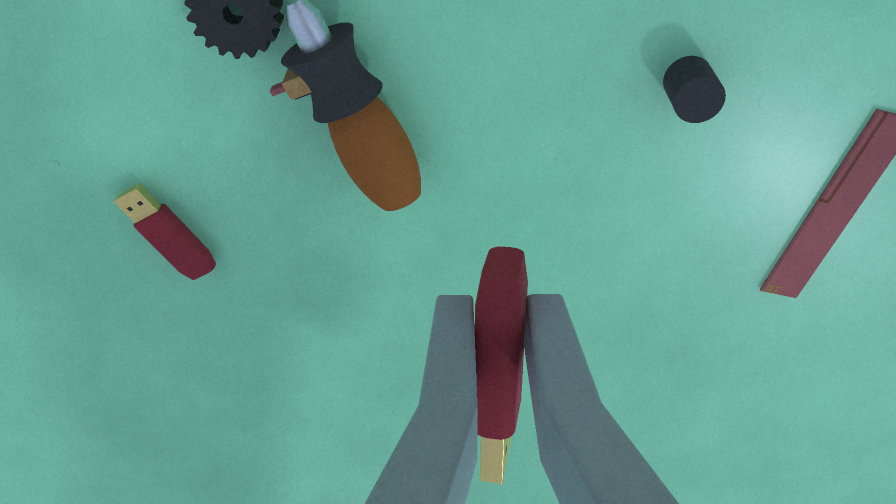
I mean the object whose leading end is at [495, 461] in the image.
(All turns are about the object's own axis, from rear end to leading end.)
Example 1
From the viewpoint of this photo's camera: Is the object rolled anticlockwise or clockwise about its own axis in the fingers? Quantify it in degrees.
clockwise, 11.0°
